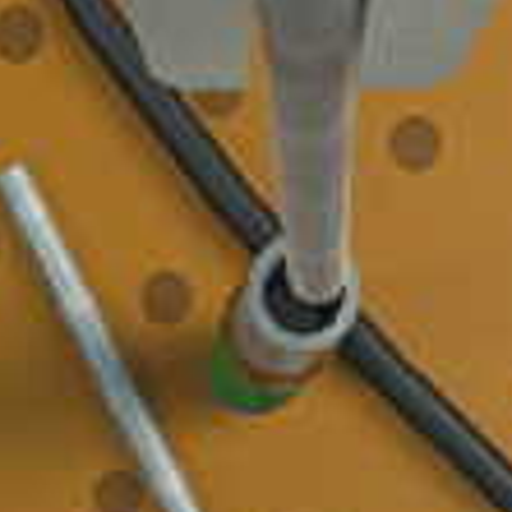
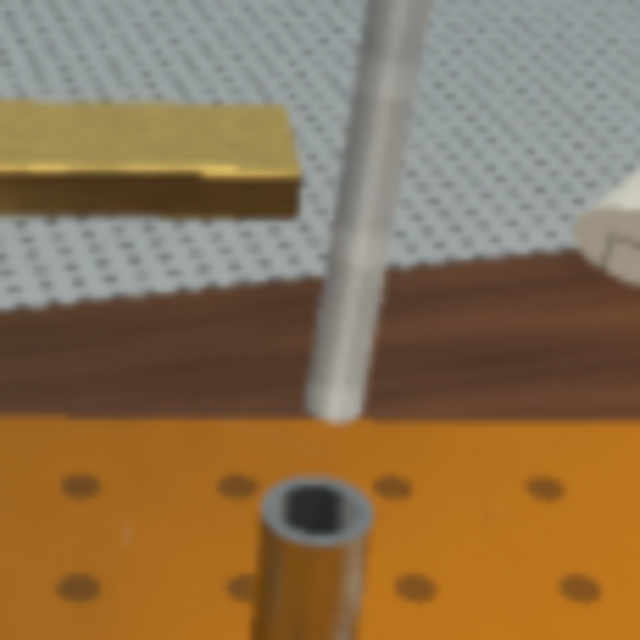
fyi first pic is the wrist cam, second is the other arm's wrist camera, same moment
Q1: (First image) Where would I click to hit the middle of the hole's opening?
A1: [303, 292]
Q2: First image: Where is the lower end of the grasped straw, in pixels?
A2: [317, 273]
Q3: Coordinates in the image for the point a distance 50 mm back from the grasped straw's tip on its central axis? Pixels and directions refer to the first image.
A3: [310, 80]
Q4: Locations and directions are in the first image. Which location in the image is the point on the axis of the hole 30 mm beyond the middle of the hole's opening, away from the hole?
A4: [332, 247]
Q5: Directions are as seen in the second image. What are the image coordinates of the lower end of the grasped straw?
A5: [332, 408]
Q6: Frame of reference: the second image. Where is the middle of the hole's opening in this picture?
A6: [317, 509]
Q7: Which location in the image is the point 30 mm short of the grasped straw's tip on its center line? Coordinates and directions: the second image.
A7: [384, 92]
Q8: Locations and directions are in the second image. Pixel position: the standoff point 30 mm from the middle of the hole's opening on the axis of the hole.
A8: [346, 234]
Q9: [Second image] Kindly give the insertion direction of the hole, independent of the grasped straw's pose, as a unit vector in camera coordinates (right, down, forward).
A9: [-0.05, 0.82, 0.58]
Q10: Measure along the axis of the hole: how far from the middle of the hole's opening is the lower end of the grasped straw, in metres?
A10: 0.0121 m
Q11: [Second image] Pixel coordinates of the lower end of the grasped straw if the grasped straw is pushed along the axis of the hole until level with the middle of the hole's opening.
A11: [321, 511]
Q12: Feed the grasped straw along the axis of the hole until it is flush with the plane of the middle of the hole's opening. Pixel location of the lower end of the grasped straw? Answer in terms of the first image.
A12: [307, 289]
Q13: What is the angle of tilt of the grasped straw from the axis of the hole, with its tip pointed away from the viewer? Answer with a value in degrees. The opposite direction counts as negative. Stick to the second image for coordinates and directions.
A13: -7
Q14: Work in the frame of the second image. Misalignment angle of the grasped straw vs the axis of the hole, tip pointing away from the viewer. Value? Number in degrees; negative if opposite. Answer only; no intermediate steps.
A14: -7
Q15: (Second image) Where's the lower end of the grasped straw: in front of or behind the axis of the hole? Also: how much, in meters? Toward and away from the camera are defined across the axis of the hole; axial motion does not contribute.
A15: in front, 0.0002 m
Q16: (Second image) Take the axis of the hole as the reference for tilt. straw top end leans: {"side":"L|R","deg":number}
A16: {"side":"R","deg":3}
